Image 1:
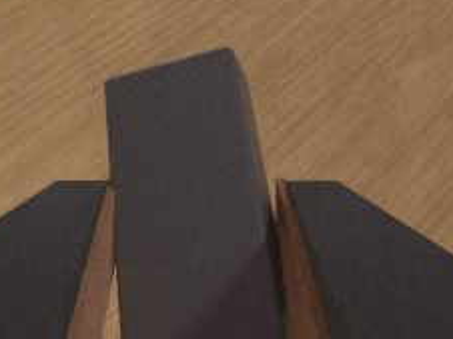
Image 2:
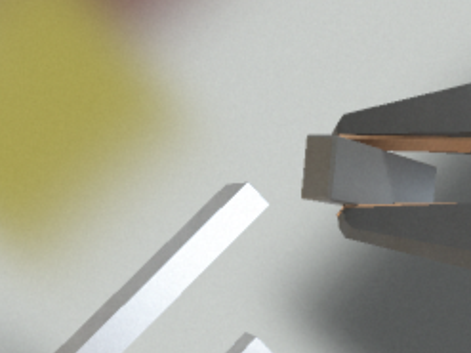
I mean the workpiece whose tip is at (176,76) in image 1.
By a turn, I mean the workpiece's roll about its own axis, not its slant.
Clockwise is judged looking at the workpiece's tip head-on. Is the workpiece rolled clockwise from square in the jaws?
yes
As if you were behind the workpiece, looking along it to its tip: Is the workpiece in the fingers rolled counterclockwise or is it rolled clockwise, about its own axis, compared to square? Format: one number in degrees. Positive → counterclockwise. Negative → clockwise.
16.3
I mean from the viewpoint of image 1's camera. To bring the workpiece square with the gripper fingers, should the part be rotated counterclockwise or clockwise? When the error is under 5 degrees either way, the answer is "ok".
clockwise
